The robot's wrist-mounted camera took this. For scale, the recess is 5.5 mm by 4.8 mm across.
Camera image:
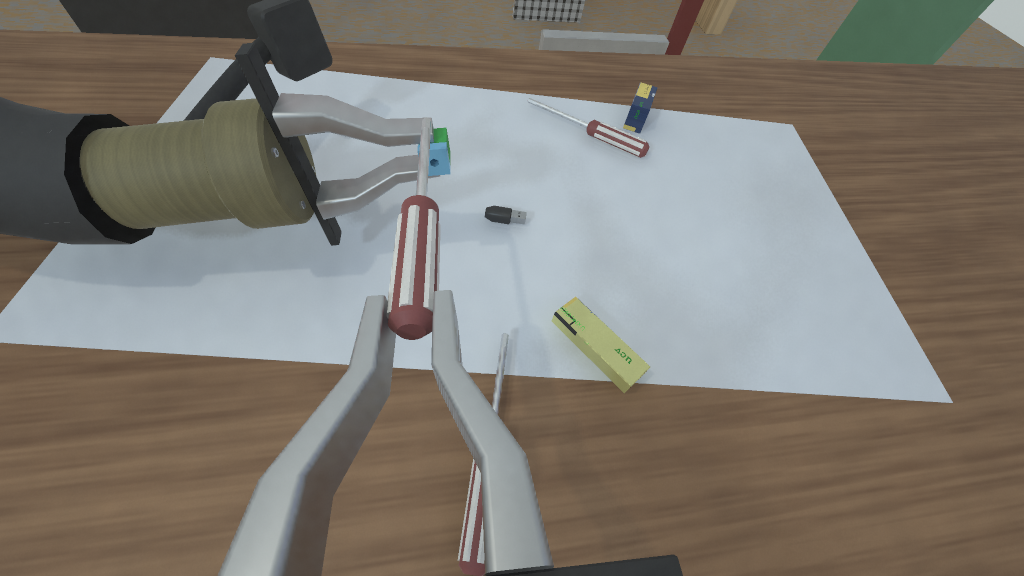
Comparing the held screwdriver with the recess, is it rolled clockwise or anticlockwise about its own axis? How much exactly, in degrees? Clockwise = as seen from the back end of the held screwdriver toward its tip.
Unclear from this view: somewhere between 14° clockwise and 19° anticlockwise. A closer look or another angle would help.

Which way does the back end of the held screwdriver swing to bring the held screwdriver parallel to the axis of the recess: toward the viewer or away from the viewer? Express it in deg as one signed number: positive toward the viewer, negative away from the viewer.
0

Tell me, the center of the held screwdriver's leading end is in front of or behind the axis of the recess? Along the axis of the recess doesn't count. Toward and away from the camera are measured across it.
In front
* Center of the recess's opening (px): (434, 162)
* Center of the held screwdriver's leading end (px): (426, 121)
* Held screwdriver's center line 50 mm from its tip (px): (422, 179)
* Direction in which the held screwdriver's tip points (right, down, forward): [-0.09, -0.76, 0.64]
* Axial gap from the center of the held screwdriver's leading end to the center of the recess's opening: 3 mm
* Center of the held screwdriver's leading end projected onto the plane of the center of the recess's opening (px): (426, 117)
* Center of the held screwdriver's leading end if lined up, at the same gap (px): (434, 166)
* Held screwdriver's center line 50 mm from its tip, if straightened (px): (422, 179)
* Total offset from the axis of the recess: 27 mm
